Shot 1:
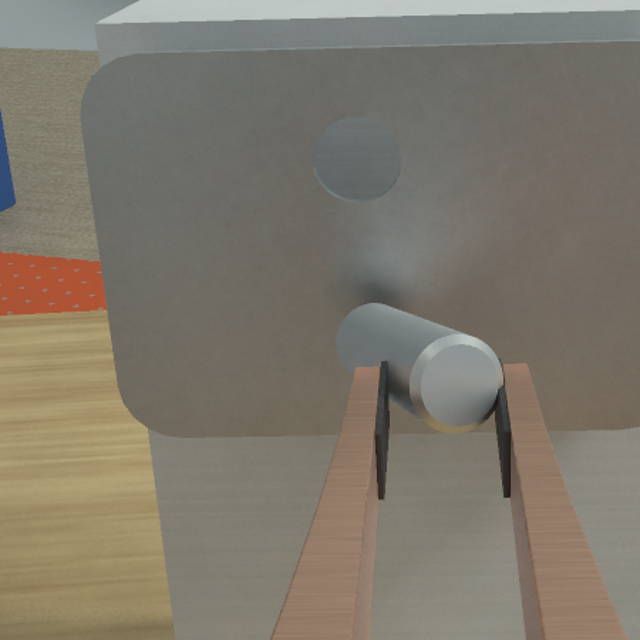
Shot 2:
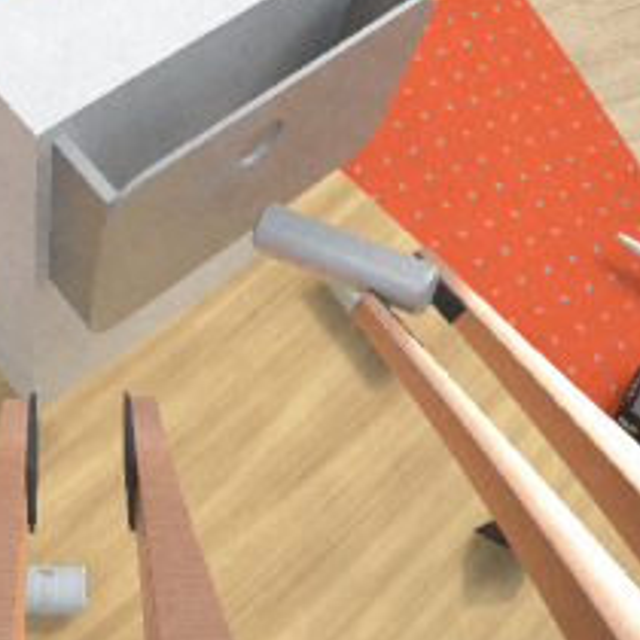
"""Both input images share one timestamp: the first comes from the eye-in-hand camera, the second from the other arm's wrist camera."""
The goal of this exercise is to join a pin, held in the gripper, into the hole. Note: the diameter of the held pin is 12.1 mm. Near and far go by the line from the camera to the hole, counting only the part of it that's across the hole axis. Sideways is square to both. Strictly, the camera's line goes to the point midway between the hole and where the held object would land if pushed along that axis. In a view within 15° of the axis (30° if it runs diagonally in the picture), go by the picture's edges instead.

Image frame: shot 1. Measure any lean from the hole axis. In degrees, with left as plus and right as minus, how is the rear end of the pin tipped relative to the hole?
-14°
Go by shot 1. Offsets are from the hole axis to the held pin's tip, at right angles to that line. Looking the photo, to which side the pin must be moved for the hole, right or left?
Left
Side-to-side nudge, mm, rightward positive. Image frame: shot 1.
-6.9 mm
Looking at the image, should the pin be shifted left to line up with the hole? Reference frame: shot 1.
Yes
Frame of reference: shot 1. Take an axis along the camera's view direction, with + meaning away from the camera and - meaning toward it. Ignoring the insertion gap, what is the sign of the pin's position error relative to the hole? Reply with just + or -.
+
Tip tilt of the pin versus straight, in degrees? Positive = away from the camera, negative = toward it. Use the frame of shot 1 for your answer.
+21°
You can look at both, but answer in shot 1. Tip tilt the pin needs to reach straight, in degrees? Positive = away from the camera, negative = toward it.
-21°
